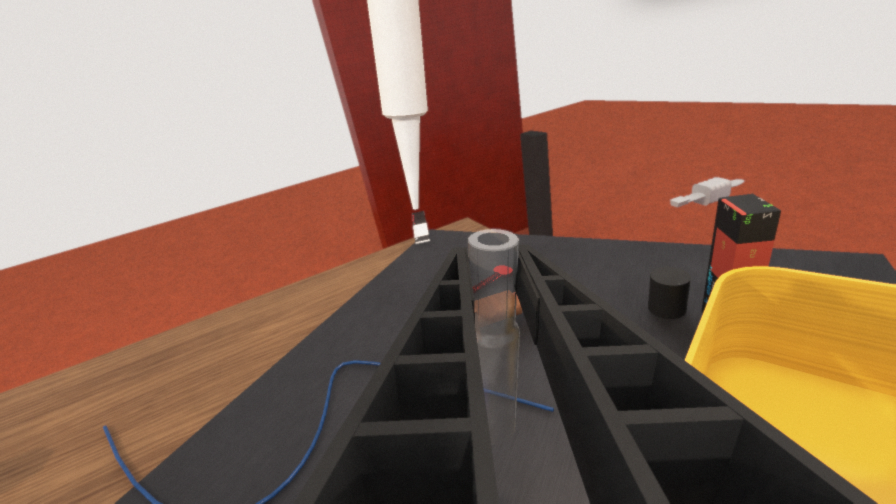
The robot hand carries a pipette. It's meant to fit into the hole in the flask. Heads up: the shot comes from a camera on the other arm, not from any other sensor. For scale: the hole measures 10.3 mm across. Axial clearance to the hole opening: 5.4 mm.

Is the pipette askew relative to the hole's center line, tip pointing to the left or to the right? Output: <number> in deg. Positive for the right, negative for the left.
1
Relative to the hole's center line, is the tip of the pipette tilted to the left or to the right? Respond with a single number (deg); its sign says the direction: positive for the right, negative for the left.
1
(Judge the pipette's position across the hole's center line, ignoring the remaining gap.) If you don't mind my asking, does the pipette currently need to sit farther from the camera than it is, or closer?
closer
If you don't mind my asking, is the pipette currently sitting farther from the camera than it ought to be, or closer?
farther
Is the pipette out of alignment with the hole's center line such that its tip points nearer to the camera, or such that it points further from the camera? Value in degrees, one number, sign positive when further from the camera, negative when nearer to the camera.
0
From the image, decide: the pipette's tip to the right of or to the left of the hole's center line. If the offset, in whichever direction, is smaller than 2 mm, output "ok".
Left
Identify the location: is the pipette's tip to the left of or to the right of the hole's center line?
Left
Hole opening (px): [493, 238]
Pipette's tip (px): [415, 208]
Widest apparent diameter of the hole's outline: 32 px
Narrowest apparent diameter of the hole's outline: 13 px
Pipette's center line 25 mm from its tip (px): [407, 136]
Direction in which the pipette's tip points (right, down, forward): [0.06, 0.88, 0.47]
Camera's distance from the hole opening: 12.9 cm
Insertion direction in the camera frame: [0.04, 0.88, 0.47]
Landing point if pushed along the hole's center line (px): [416, 222]
